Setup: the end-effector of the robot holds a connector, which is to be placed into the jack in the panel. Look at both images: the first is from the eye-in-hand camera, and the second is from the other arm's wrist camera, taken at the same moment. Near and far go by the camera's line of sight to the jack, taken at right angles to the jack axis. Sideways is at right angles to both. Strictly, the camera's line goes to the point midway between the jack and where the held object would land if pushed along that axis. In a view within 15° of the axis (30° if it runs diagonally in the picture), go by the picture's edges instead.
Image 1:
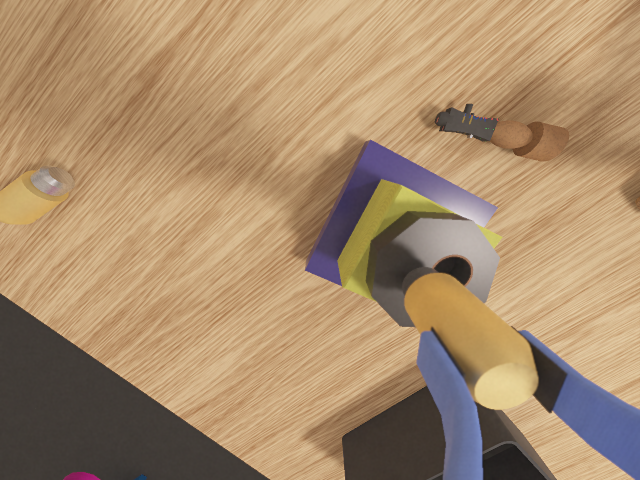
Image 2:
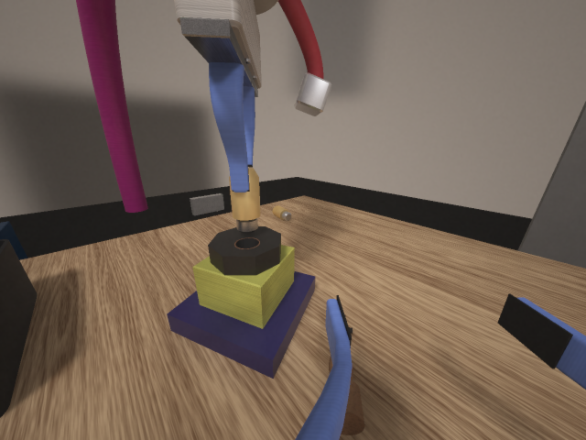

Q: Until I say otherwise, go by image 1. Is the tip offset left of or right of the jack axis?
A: left
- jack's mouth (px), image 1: (451, 274)
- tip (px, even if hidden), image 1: (419, 282)
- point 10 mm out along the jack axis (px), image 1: (463, 285)
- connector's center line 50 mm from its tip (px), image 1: (495, 374)
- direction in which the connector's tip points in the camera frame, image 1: [0.00, -0.31, 0.95]
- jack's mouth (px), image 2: (247, 243)
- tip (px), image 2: (247, 230)
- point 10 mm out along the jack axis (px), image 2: (246, 231)
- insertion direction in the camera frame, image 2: [-0.01, 0.93, 0.35]
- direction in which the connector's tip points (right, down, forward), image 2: [-0.01, 0.93, 0.35]
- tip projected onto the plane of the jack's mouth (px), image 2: (248, 234)
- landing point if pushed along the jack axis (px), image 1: (416, 278)

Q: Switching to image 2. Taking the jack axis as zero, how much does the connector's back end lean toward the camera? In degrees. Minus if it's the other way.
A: 0
